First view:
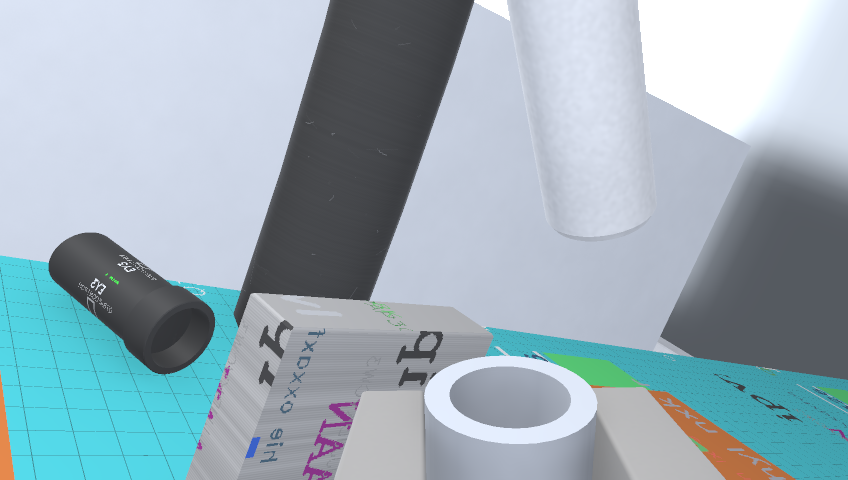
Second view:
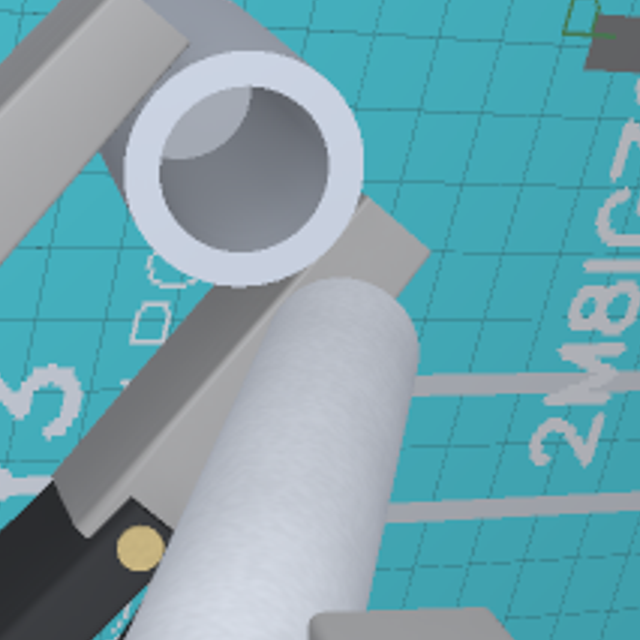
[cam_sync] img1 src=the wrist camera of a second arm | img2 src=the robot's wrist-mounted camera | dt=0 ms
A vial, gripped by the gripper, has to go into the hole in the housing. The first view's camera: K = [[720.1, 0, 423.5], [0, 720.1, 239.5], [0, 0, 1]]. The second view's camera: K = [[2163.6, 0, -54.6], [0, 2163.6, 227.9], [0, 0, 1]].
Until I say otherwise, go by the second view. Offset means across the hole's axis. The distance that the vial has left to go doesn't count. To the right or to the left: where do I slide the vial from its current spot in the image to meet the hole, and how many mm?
To the left, 4.3 mm
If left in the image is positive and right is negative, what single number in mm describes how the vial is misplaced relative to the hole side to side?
-4.3 mm
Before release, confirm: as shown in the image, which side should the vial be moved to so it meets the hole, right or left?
Left
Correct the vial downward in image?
No
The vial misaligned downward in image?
Yes
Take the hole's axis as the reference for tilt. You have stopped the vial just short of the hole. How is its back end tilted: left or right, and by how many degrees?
Left, 17°
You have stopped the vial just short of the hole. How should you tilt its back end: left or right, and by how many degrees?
Right, 17°
